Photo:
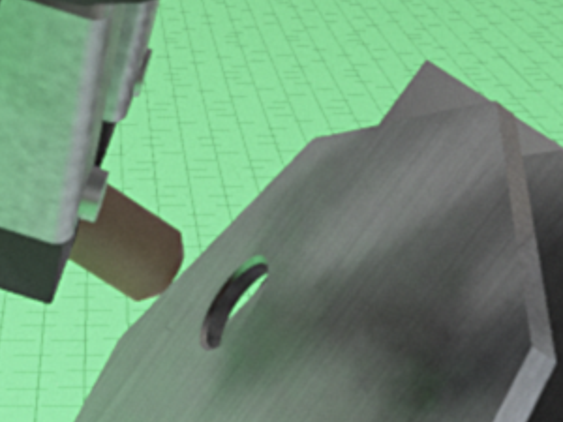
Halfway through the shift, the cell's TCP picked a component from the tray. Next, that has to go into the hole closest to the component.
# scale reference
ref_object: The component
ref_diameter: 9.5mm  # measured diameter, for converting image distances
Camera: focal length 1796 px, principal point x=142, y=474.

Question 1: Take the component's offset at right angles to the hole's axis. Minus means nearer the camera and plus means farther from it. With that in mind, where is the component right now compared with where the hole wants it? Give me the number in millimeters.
+5 mm
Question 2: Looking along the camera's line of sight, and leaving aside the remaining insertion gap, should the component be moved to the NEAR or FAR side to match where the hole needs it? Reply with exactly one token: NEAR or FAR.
NEAR
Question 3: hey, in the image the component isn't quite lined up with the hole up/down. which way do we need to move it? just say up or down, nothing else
up
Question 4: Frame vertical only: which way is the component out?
Toward the bottom
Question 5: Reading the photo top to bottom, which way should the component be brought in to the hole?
Toward the top
